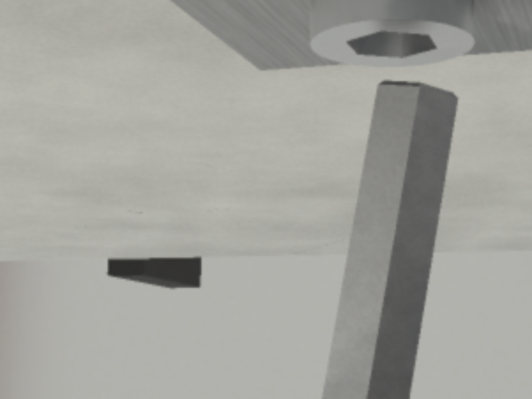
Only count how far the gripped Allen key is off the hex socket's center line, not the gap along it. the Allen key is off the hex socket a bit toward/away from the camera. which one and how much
away, 2 mm

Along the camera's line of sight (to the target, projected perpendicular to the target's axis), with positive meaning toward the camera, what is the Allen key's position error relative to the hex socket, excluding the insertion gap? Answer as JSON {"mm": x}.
{"mm": -2}

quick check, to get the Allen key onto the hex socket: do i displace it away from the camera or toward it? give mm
toward the camera, 2 mm

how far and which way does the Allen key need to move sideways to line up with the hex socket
2 mm left

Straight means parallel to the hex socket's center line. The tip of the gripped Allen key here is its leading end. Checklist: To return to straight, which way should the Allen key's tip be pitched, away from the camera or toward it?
The tip should be pitched 2° away from the camera.

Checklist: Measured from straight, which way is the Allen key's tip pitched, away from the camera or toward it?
The tip is pitched 2° toward the camera.

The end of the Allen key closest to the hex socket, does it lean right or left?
It leans right.
